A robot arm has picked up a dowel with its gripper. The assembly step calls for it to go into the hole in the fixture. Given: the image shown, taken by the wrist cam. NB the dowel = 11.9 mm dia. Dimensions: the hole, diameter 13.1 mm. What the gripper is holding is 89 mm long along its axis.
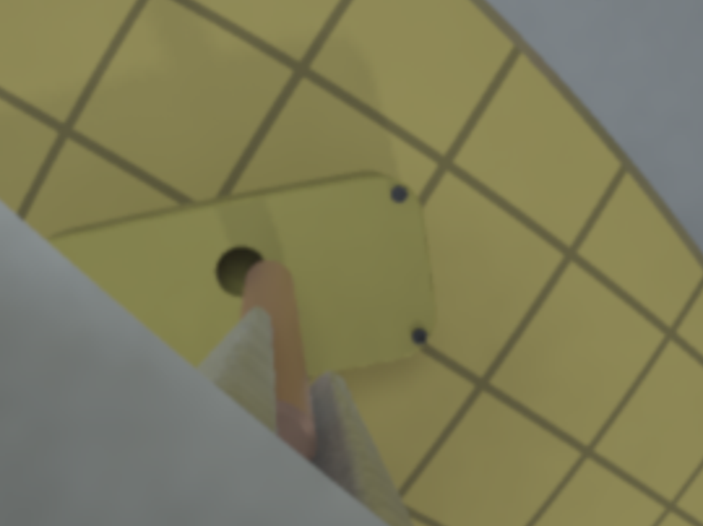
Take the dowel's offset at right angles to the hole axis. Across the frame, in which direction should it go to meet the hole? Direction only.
left

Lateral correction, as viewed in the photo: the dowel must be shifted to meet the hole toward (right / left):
Left

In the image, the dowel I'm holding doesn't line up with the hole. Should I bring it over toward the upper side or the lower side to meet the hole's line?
upper
